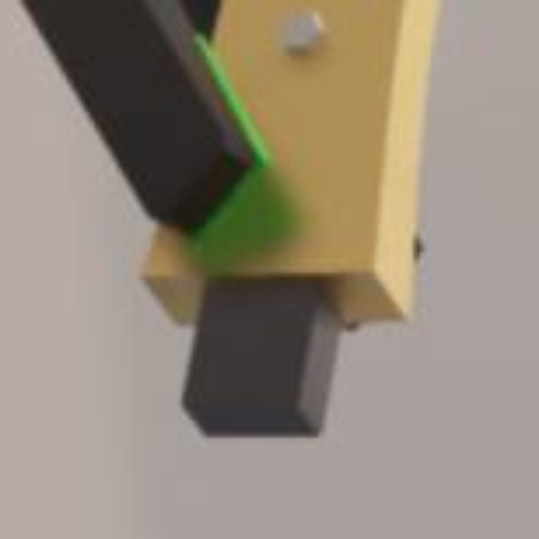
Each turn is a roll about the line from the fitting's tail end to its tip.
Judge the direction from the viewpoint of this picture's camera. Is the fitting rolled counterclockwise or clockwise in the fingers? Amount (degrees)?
27 degrees clockwise
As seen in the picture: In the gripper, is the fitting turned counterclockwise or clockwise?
Clockwise
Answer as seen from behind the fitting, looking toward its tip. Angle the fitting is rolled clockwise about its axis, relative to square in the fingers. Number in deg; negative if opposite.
-27
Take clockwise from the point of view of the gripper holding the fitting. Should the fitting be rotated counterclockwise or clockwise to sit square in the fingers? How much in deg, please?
27 degrees clockwise
